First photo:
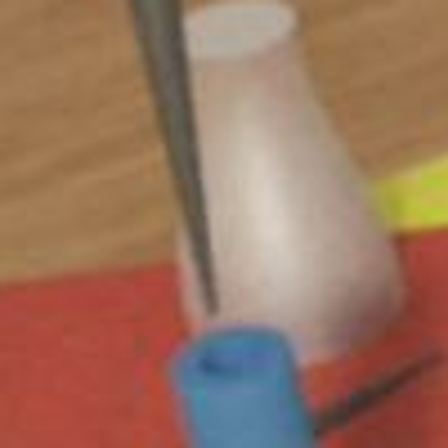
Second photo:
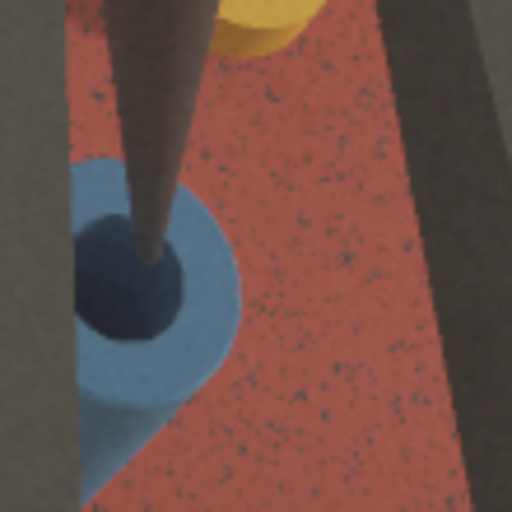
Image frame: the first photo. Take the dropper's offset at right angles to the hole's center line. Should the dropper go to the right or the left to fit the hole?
It should go to the right.

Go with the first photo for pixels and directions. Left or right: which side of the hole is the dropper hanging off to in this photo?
left

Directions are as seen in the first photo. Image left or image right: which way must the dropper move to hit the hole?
Image right

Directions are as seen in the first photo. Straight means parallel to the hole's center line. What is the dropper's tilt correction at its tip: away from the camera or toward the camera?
The tip needs 17.6° away from the camera.

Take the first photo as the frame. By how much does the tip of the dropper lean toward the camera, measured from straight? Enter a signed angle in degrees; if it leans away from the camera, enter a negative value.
17.6°

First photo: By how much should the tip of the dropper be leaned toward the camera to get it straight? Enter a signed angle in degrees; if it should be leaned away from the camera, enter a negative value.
-17.6°

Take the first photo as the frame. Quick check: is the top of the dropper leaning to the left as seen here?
No.

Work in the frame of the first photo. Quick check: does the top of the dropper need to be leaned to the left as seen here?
Yes.

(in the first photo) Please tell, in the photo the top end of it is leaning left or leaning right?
right

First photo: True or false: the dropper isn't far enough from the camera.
False

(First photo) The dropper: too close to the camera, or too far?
Too far

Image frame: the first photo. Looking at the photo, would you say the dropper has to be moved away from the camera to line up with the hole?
No
